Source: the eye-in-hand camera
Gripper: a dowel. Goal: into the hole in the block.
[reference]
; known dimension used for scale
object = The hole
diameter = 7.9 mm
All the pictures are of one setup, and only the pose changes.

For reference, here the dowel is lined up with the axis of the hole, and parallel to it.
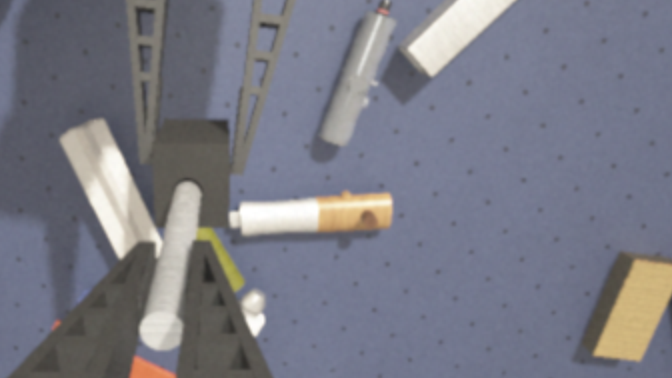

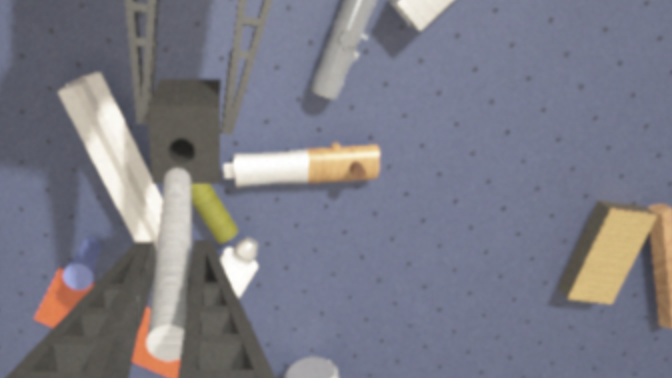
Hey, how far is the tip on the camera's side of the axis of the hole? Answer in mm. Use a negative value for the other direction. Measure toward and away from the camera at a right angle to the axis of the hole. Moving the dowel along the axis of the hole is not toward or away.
-2

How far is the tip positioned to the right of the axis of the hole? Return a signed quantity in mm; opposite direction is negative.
0
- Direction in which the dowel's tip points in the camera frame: [-0.04, -0.46, 0.89]

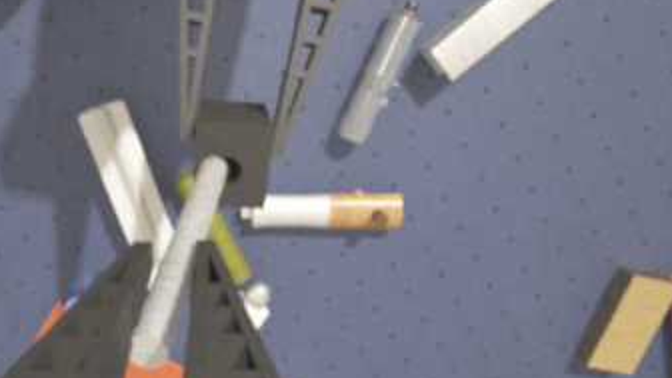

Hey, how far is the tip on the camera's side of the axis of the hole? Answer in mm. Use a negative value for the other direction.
2

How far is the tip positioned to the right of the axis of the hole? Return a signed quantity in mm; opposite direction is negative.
-4
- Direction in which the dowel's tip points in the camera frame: [0.15, -0.53, 0.84]

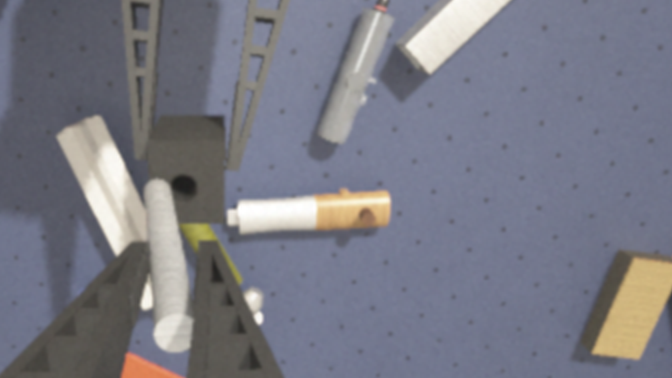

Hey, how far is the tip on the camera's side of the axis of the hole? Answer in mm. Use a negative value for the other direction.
-2

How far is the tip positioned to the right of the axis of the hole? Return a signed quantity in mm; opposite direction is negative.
-7
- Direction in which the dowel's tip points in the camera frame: [-0.14, -0.40, 0.91]

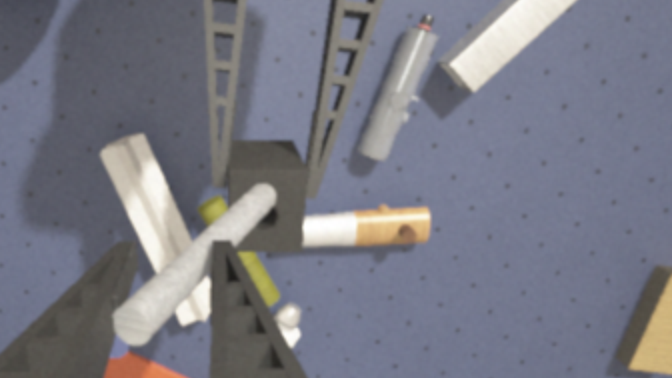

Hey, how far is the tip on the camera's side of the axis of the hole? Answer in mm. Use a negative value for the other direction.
7
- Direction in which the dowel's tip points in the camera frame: [0.37, -0.36, 0.86]

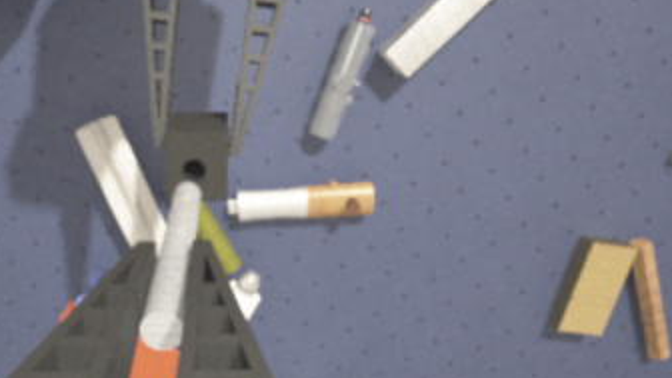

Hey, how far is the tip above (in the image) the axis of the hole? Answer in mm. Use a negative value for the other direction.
4

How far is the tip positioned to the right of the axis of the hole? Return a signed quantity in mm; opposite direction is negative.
0
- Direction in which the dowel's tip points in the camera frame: [0.01, -0.38, 0.92]

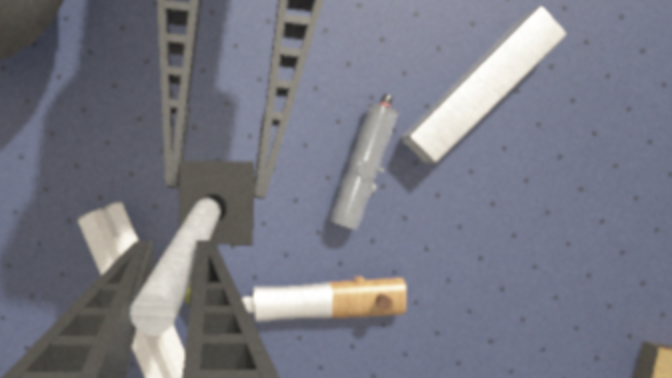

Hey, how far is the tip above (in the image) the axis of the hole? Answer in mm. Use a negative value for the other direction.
0

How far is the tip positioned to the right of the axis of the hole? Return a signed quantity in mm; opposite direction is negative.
-2
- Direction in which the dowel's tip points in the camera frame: [0.10, -0.28, 0.95]

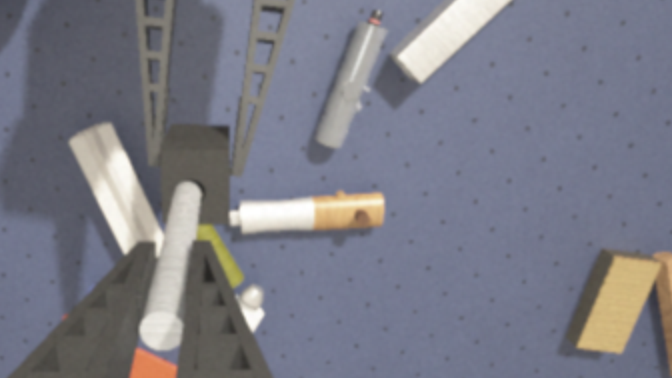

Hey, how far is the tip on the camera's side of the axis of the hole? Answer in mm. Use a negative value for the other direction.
5

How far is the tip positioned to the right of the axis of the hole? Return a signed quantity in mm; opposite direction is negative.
-1
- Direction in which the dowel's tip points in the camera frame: [0.01, -0.38, 0.92]
